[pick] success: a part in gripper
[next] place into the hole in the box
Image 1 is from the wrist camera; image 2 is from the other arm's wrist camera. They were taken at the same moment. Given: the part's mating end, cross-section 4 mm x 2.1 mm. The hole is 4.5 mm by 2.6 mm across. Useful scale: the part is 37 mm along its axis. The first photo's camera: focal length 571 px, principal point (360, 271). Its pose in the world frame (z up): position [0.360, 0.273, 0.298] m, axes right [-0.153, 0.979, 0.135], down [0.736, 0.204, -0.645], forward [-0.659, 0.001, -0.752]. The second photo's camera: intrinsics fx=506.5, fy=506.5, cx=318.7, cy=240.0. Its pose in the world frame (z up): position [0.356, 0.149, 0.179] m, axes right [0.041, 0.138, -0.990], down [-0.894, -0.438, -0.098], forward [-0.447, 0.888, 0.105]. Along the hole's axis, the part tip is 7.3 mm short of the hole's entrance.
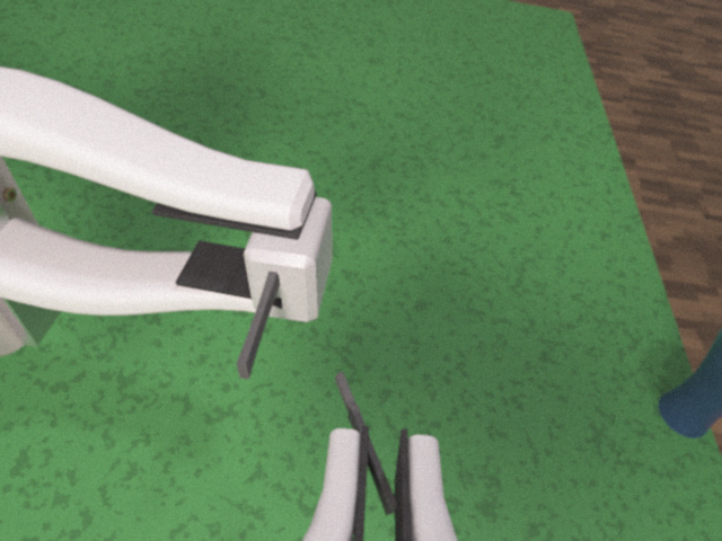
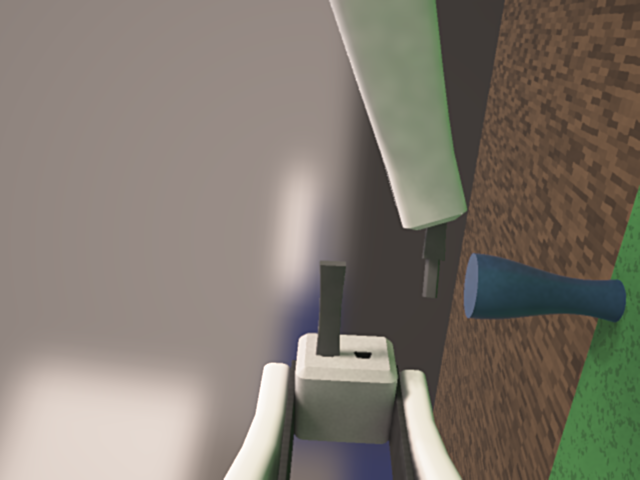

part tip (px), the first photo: (338, 376)
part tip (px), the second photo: (430, 297)
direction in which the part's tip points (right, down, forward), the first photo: [-0.36, -0.74, 0.57]

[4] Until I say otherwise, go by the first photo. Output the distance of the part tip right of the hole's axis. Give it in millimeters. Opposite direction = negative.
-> 21

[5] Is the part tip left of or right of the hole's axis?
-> right
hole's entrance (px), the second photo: (363, 355)

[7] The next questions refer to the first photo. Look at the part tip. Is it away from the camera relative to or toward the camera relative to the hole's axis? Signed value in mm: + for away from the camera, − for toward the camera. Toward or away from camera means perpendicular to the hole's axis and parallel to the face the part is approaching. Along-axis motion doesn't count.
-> 16
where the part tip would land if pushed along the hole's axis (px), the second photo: (426, 318)
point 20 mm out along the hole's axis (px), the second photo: (369, 289)

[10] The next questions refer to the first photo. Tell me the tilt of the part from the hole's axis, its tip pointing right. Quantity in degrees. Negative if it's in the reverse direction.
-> -30

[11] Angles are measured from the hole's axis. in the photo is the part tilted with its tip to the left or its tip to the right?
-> left
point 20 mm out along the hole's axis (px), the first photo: (255, 368)

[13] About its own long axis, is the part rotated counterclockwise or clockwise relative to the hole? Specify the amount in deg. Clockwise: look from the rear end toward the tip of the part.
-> clockwise, 5°
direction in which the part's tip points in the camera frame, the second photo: [-0.10, 0.99, -0.06]
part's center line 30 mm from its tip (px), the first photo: (380, 480)
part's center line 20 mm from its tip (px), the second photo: (436, 227)
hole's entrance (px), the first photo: (276, 302)
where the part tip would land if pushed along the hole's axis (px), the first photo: (343, 353)
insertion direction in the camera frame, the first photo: [0.15, -0.73, 0.66]

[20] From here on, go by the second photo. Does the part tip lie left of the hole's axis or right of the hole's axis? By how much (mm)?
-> right, 16 mm

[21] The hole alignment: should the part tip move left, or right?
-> left

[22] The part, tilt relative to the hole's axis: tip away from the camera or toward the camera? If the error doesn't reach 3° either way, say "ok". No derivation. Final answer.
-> toward

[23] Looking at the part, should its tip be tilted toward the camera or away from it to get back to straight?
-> away
